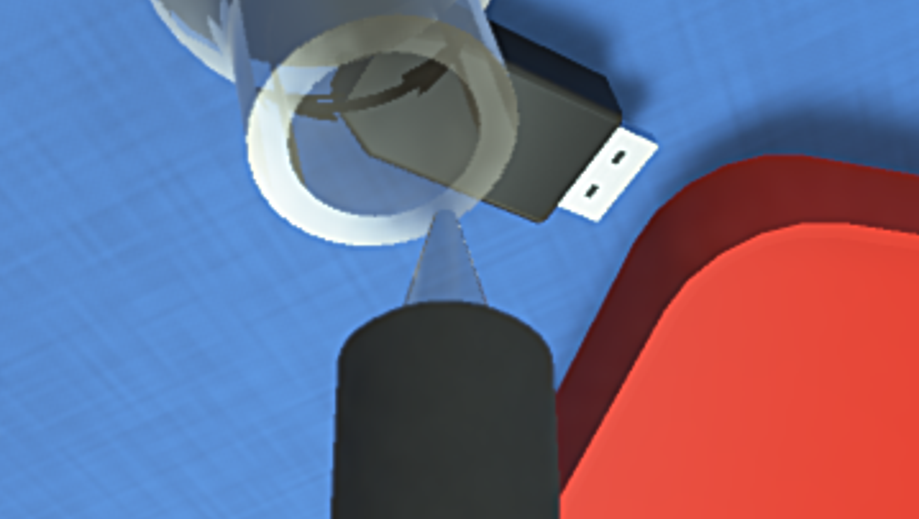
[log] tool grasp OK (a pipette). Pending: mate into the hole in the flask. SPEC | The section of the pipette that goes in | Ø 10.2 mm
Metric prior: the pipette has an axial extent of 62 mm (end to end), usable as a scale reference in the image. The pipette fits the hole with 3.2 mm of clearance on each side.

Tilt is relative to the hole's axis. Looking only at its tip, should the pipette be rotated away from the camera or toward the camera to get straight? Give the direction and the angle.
Away from the camera, 7°
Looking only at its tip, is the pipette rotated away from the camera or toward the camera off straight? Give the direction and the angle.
Toward the camera, 7°
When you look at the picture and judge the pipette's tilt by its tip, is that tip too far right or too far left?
The tip is too far right.
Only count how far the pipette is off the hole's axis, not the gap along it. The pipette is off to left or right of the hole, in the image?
Right
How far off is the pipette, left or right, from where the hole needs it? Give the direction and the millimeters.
3 mm right
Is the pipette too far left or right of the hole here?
right
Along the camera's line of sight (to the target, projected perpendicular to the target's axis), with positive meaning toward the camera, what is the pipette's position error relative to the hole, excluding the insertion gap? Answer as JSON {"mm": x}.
{"mm": -10}
